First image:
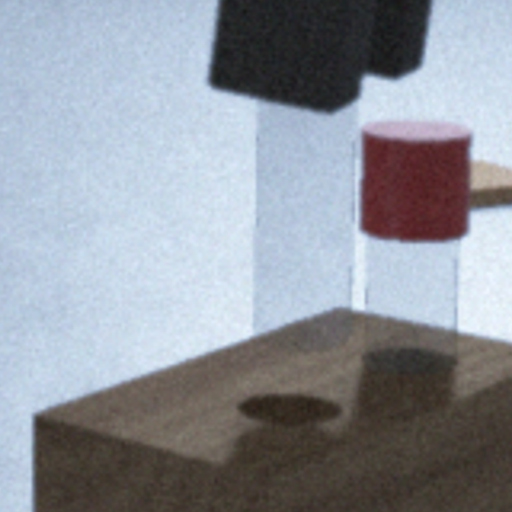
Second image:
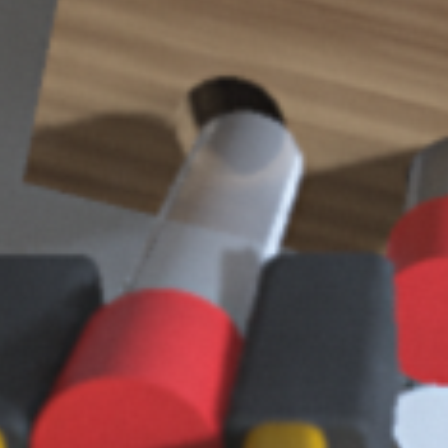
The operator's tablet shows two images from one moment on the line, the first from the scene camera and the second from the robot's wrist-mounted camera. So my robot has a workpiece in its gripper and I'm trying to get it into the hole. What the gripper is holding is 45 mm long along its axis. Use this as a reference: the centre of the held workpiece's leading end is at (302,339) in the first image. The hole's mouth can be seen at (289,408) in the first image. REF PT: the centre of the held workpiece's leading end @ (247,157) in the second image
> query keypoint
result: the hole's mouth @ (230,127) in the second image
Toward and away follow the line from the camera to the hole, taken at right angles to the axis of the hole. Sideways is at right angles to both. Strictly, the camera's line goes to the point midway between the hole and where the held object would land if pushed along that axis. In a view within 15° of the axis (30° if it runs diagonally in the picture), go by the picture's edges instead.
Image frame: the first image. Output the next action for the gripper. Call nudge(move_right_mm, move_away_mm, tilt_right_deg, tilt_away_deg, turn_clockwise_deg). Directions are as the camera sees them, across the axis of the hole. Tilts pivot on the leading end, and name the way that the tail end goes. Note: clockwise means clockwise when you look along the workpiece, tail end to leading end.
nudge(-1.1, -2.5, 0, 0, 0)
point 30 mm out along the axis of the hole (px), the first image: (296,109)
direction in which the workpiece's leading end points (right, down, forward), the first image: [-0.01, 0.99, 0.17]
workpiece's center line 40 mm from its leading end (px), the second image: (144,415)
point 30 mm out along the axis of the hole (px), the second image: (158,286)
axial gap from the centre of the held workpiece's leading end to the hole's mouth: 6.4 mm
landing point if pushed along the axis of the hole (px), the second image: (259,129)
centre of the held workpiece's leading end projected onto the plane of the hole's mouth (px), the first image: (300,401)

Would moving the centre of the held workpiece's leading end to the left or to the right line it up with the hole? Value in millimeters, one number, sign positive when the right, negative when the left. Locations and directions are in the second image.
-2.5

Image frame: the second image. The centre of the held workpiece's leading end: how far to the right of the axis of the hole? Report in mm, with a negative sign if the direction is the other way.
2.5
